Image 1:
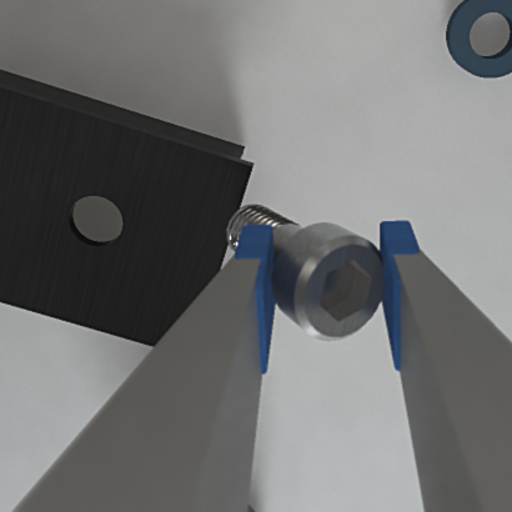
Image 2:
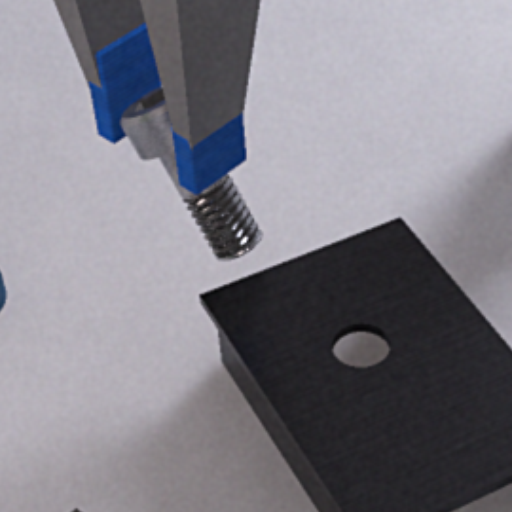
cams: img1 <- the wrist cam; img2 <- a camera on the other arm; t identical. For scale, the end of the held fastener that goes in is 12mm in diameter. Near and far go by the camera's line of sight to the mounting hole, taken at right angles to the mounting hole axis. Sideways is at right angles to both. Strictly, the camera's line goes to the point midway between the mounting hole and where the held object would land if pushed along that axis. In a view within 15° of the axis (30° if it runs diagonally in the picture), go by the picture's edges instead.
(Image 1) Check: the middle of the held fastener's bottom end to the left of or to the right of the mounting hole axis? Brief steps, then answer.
Tip at (250, 229), mounting hole at (95, 221)
Gap along the axis ≈ 5.6 mm
Pushed straight in, it lands at (253, 219)
Its miss has a component of 135.2 px right
Scale that way ≈ 4.45 px/mm
Offset = 135.2 / 4.45 = 30.4 mm
So: Right
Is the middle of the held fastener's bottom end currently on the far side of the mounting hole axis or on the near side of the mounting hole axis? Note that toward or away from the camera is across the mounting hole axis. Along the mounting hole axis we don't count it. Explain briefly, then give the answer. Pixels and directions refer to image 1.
Image 1: tip at (250, 229), mounting hole at (95, 221)
Image 2: tip at (240, 247), mounting hole at (361, 345)
Let g be the gap along the axis, d the offset away from image 1's camera, and s the offset to the right in image 1
s ≈ 30.4 mm
In image 1 it looks -18.9 mm out along the axis: 0.48 g + 0.86 d - 0.18 s = -18.9
In image 2 it looks 21.7 mm out along the axis: 0.67 g + 0.2 d + 0.72 s = 21.7
Solving: g = 5.3 mm, d = -18.5 mm
So: Near side
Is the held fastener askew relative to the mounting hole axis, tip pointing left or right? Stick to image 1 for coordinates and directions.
Left
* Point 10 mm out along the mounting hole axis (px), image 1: (79, 239)
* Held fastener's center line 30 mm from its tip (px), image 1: (322, 275)
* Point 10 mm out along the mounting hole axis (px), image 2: (360, 312)
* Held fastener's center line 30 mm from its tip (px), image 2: (174, 129)
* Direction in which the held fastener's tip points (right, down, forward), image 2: [0.42, 0.81, 0.41]
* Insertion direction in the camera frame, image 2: [0.01, 0.68, 0.73]
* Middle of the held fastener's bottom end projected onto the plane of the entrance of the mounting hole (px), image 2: (241, 265)
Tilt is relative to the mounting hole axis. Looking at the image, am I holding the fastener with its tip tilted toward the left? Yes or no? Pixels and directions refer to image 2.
No
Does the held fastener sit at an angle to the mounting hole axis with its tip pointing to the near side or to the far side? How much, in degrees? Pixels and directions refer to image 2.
Near side, 21 degrees
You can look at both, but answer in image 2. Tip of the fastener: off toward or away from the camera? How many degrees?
Toward, 21°
